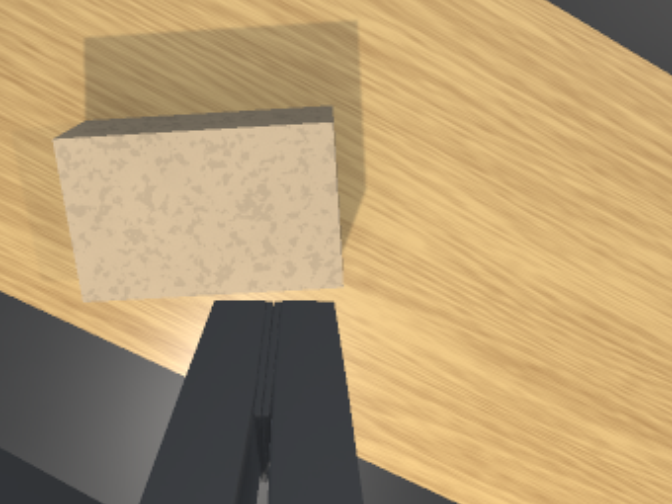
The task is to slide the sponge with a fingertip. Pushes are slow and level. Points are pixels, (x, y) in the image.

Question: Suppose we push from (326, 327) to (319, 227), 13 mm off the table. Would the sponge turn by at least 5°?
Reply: Yes.
